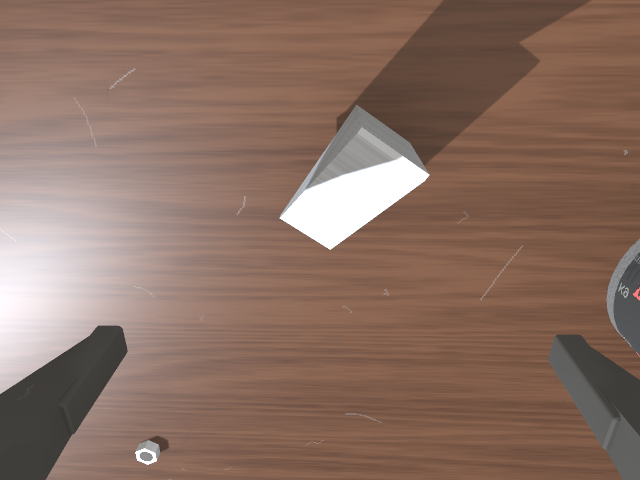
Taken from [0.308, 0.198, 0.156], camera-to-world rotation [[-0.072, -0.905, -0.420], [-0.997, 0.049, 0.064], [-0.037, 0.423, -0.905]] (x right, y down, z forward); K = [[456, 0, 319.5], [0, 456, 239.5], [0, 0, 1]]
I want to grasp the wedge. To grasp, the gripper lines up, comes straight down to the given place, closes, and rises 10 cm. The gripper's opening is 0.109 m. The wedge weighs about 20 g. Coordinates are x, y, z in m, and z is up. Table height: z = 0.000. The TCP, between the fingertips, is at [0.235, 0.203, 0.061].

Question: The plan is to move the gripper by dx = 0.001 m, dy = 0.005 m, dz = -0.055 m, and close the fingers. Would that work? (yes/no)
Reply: no

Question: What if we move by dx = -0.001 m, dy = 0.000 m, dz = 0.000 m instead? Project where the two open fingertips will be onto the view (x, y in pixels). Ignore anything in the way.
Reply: [126, 341] and [549, 350]

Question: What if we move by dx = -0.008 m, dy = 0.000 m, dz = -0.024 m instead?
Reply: [164, 311] and [513, 317]

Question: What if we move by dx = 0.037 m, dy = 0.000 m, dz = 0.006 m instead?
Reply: [71, 216] and [587, 222]
